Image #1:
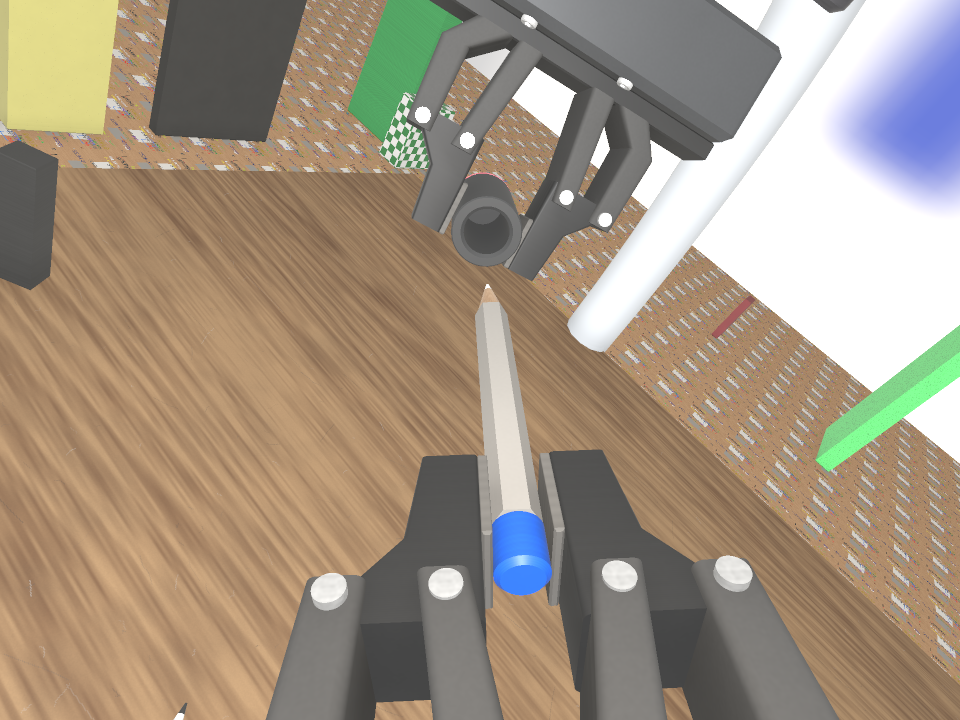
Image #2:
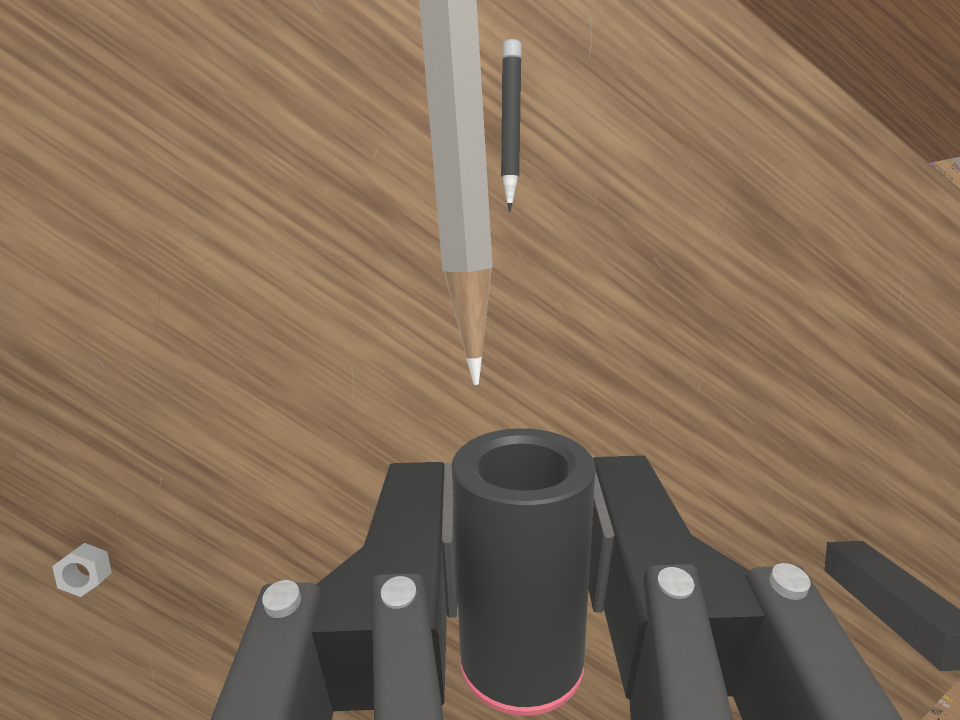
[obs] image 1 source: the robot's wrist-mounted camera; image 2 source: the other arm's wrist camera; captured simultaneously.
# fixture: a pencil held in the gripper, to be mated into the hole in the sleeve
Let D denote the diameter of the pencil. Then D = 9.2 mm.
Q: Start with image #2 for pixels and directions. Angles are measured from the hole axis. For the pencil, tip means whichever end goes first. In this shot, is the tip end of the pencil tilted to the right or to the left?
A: It's tilted to the right.
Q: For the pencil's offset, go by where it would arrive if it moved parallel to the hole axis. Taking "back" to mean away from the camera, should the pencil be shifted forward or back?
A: forward
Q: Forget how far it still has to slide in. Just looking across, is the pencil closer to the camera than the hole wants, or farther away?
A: farther away
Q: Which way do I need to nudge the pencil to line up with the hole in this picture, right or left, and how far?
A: Right, 8 mm
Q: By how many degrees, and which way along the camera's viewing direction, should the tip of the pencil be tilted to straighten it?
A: 3° away from the camera
